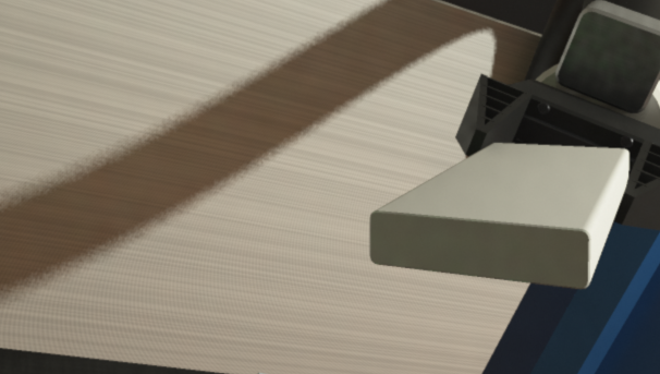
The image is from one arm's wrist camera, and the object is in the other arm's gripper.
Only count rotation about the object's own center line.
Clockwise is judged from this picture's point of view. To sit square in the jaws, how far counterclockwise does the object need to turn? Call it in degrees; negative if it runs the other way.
-21.4

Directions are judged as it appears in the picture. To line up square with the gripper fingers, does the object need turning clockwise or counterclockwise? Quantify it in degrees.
Clockwise, 21.4°
